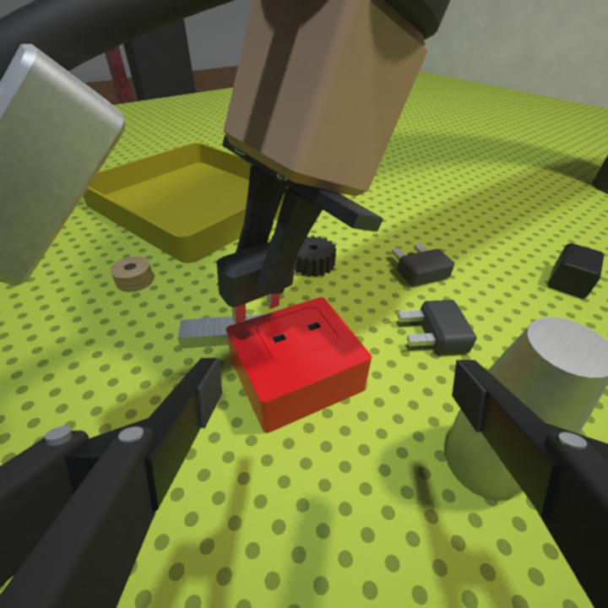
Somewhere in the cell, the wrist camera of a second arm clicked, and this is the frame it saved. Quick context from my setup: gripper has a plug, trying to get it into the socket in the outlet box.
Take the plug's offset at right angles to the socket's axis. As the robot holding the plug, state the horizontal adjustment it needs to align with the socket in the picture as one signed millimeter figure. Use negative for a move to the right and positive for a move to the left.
-22.4 mm

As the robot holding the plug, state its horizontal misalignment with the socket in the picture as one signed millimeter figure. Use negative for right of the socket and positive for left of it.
+22.4 mm

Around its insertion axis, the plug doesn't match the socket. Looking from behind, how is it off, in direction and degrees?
Counter-clockwise by 10°

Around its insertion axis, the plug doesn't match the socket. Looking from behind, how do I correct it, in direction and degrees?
Clockwise by 10°

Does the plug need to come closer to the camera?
Yes.

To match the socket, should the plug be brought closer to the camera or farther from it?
Closer

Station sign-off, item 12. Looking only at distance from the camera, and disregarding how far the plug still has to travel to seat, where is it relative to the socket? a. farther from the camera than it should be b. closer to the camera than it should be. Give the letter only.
a

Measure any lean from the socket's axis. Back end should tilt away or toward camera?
away

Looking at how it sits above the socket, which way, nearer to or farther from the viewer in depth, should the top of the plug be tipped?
Away from the viewer

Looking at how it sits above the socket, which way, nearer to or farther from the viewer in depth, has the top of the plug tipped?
Toward the viewer

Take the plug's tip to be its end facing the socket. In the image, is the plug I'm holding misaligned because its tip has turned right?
No

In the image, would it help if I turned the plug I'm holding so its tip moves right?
Yes
